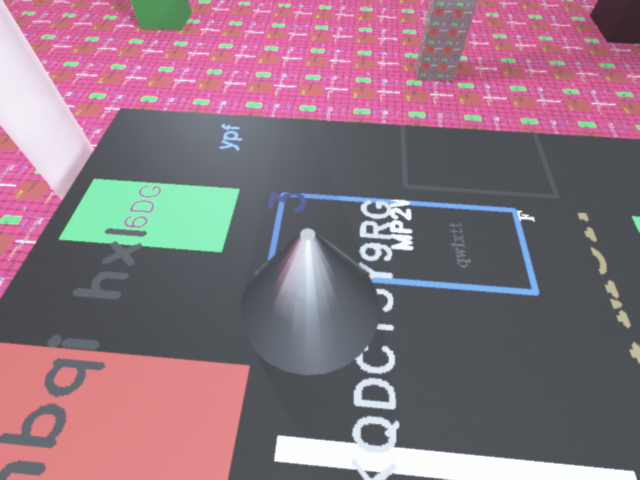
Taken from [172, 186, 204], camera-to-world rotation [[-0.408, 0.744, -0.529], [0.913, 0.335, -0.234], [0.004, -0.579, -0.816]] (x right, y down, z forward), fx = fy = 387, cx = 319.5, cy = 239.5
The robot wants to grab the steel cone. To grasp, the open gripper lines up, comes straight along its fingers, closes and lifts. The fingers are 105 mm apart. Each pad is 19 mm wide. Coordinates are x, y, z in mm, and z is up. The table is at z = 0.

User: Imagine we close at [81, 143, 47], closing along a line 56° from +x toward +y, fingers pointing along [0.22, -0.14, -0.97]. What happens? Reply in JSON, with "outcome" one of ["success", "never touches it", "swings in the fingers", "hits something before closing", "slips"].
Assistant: {"outcome": "slips"}
